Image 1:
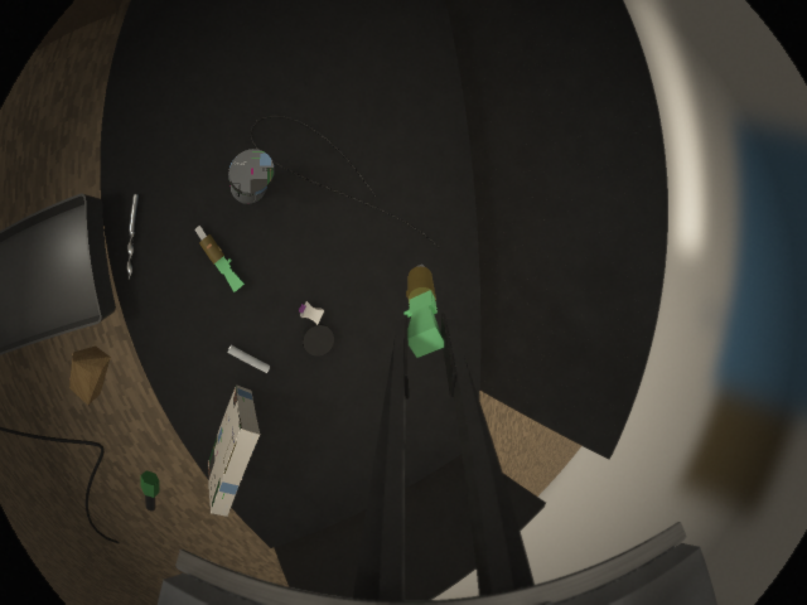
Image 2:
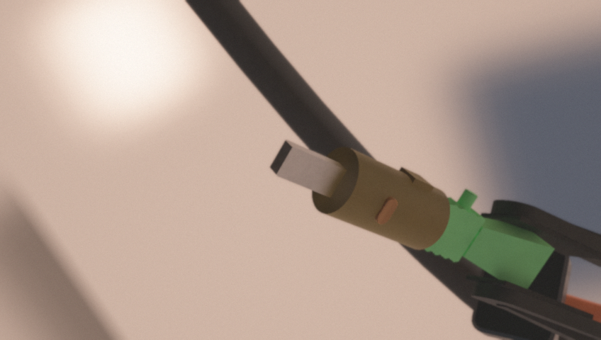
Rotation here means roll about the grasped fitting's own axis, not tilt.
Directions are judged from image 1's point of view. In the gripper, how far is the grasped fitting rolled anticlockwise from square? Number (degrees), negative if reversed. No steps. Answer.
26
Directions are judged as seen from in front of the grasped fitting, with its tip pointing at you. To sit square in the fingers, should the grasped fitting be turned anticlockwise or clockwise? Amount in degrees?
26° anticlockwise
